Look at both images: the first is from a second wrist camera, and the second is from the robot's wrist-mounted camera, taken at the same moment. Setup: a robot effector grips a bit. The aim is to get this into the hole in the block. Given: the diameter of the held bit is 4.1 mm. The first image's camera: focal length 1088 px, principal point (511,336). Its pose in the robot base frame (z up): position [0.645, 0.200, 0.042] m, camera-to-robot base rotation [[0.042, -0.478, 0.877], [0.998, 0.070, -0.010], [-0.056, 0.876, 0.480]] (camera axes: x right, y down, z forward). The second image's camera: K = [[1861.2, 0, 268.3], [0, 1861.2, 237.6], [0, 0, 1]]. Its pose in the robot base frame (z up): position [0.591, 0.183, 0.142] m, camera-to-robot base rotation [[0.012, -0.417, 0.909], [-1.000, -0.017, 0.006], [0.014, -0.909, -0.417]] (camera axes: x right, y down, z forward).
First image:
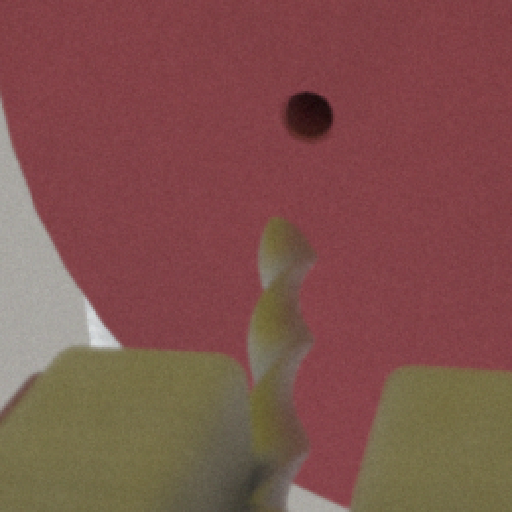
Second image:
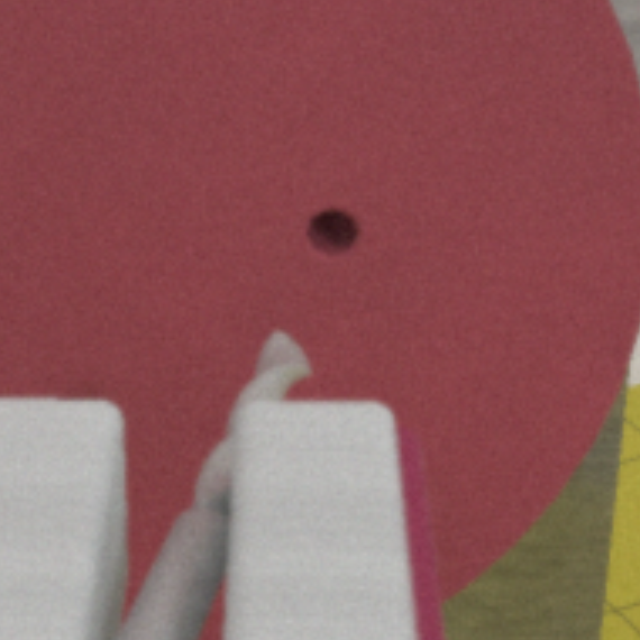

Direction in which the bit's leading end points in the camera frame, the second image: [0.18, -0.32, 0.93]
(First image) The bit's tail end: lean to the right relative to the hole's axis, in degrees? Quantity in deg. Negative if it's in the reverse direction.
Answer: 10
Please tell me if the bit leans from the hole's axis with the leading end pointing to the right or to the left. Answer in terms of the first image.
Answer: Left
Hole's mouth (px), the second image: (332,234)
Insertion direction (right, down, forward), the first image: [0.05, -0.48, 0.88]
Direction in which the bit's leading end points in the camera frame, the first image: [-0.13, -0.57, 0.81]
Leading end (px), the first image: (290,237)
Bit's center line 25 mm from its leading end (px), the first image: (271,464)
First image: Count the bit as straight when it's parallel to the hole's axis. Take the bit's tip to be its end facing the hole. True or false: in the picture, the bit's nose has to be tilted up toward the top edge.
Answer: False
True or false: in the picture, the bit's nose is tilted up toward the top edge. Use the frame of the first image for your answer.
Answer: True
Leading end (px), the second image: (290,353)
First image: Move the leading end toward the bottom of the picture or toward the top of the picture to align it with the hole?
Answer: Up
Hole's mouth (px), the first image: (308,116)
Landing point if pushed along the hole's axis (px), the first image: (349,131)
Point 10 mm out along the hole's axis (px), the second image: (334,284)
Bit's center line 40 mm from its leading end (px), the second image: (168,615)
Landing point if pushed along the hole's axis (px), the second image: (289,222)
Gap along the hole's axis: 2.47 cm
